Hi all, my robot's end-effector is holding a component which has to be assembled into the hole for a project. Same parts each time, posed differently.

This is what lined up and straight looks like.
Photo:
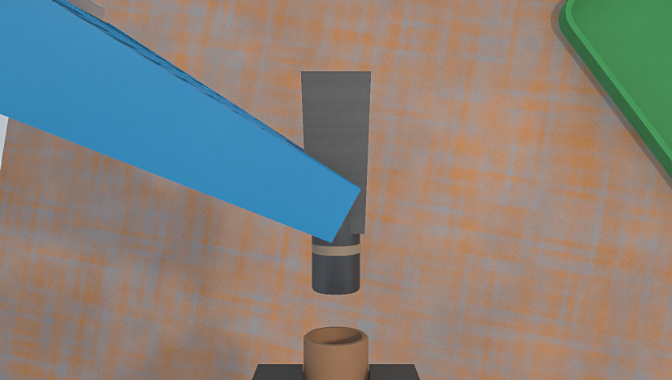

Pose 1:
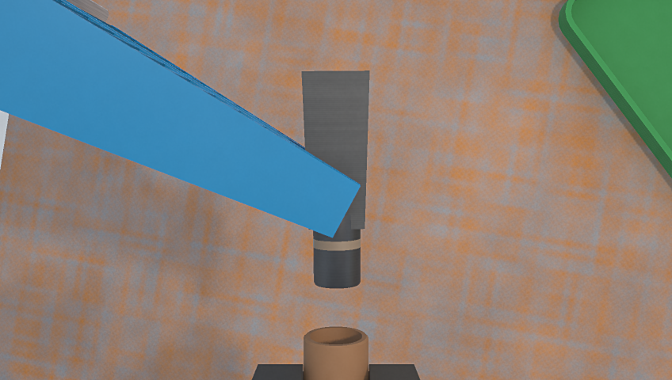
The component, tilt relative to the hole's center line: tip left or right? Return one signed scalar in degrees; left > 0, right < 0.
0
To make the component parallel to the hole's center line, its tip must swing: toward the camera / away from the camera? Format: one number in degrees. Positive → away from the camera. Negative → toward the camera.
0
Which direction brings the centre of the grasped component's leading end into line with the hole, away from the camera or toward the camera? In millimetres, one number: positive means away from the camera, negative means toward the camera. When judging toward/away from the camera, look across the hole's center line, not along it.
-3
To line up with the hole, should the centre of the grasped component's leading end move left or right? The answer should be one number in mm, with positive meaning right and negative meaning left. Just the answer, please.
0
